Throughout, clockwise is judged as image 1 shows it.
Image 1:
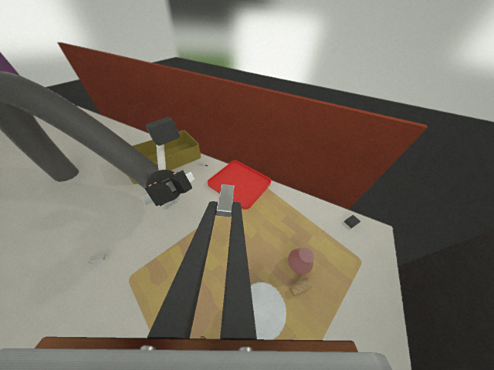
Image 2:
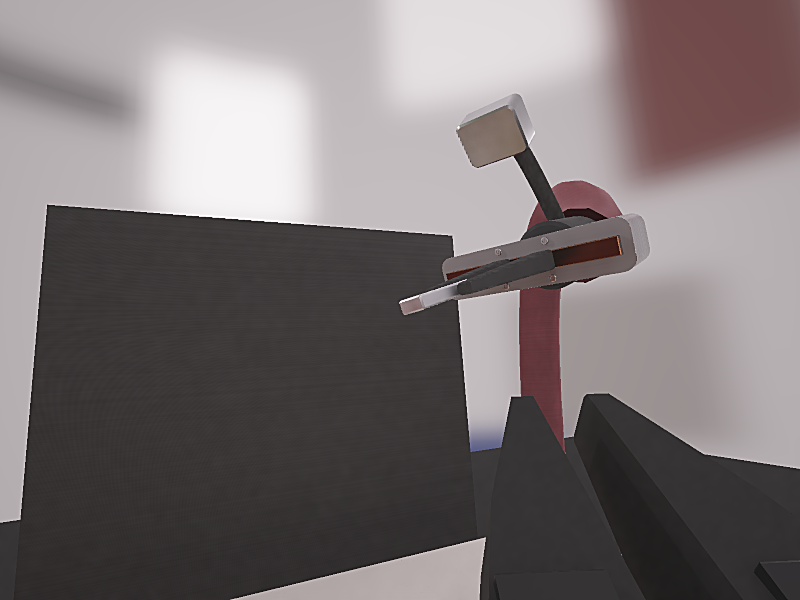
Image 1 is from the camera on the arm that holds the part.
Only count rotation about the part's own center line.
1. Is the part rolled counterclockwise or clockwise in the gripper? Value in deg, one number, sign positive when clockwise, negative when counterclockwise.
6

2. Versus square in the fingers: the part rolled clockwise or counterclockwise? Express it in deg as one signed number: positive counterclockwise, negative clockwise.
-6
